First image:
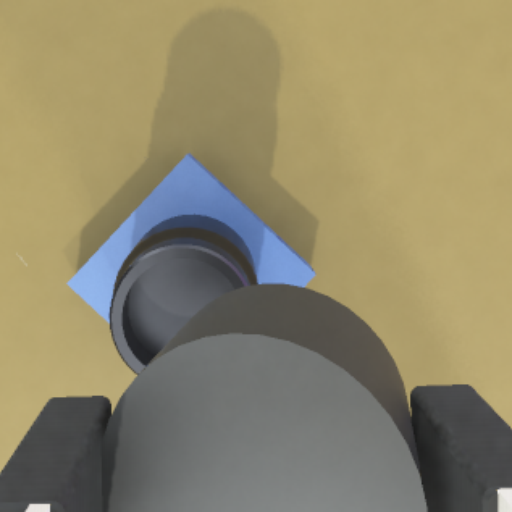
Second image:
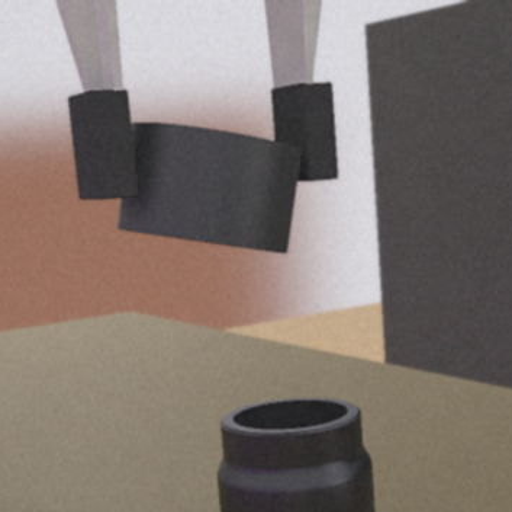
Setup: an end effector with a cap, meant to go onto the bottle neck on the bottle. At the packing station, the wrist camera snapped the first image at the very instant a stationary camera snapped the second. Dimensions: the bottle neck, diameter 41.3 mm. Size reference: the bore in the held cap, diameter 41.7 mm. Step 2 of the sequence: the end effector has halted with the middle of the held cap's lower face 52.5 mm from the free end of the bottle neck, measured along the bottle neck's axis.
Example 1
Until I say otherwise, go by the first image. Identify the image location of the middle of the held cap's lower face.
(280, 407)
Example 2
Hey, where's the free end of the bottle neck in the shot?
(182, 318)
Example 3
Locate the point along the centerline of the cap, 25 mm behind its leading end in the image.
(255, 489)
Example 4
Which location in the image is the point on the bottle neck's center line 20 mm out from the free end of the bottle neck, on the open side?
(175, 345)
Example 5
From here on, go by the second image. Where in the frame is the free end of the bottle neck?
(290, 414)
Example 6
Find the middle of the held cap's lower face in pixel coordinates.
(203, 241)
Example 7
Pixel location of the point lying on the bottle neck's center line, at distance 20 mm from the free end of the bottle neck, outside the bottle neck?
(285, 346)
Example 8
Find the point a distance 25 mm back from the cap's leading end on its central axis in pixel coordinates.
(215, 149)
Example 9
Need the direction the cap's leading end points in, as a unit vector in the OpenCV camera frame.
[-0.14, 0.99, 0.09]
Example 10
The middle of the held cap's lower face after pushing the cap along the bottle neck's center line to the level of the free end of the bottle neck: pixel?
(220, 428)
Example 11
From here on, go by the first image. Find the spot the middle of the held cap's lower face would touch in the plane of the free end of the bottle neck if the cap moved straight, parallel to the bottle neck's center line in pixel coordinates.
(262, 314)
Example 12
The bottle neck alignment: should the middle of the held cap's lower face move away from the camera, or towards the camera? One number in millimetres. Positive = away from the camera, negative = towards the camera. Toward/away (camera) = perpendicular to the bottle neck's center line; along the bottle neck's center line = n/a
1.5
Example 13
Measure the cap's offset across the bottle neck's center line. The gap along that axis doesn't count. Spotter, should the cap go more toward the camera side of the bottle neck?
No
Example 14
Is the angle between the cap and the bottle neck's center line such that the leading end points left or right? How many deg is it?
right, 14°
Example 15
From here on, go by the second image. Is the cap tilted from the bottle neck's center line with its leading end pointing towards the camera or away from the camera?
towards
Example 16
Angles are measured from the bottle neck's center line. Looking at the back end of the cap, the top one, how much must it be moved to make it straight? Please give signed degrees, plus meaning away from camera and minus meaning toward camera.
-5°
